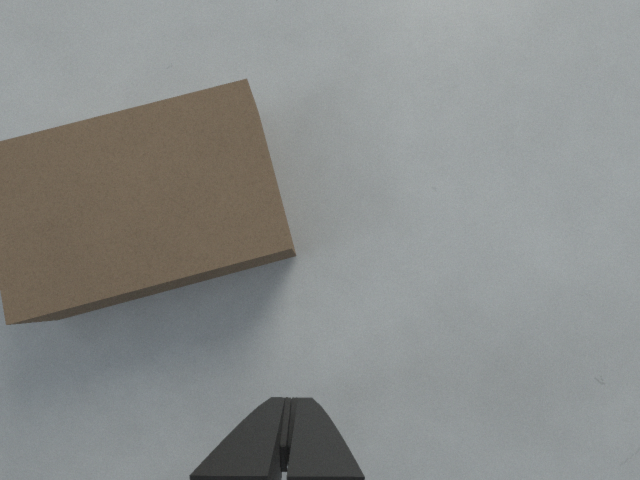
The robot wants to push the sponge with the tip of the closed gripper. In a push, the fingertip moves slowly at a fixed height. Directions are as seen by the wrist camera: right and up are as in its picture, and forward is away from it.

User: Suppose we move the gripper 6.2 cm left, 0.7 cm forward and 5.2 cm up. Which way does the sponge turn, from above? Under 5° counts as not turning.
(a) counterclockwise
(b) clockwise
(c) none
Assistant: b

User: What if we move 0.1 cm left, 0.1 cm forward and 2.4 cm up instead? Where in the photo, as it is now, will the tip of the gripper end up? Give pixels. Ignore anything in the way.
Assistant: [288, 340]
